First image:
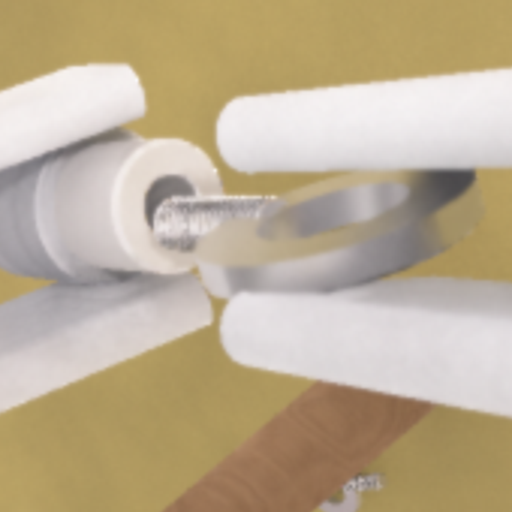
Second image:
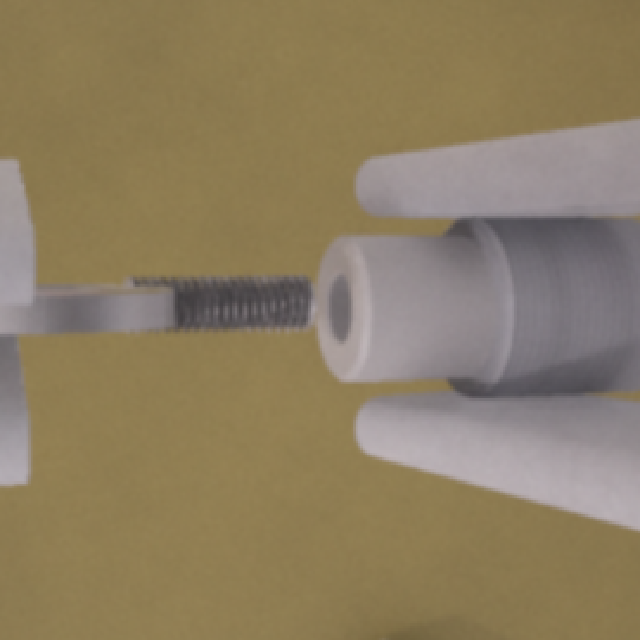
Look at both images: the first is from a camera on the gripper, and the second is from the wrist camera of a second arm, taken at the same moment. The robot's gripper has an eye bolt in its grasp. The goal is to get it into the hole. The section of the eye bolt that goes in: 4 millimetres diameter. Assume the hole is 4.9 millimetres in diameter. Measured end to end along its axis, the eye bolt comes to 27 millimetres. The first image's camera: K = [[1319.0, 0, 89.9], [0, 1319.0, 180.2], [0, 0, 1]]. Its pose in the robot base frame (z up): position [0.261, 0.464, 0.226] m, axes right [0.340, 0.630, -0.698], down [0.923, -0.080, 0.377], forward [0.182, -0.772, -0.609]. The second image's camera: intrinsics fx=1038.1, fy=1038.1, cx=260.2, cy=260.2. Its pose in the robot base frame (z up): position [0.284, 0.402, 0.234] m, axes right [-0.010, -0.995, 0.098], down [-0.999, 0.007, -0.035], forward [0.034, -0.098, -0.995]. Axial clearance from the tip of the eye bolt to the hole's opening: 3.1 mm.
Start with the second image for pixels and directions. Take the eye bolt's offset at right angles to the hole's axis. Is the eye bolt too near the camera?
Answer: Yes
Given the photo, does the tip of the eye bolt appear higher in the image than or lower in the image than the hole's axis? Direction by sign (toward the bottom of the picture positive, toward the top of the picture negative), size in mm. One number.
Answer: -0.4
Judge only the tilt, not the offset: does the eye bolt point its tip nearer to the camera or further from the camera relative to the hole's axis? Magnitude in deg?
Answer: nearer, 1°
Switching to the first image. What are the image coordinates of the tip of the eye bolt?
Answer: [174, 224]
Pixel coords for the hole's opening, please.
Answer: [172, 206]
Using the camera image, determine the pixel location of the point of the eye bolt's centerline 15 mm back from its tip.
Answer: [304, 227]
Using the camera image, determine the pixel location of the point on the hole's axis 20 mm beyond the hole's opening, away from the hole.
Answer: [345, 209]
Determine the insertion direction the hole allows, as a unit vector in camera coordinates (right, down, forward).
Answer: [-0.49, 0.01, 0.87]
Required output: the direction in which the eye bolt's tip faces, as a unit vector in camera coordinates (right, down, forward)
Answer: [-0.50, 0.01, 0.87]
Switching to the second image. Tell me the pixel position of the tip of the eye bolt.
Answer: [307, 303]
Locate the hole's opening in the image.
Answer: [338, 308]
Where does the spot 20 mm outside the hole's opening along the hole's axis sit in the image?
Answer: [52, 312]
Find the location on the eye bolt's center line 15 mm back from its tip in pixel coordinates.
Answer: [85, 305]
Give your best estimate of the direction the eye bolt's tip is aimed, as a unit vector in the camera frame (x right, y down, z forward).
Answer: [0.96, 0.00, 0.27]
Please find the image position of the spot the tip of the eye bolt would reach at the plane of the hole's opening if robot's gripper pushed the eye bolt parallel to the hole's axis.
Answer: [349, 302]
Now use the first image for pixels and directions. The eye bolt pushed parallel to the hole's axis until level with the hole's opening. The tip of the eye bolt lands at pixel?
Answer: [152, 223]
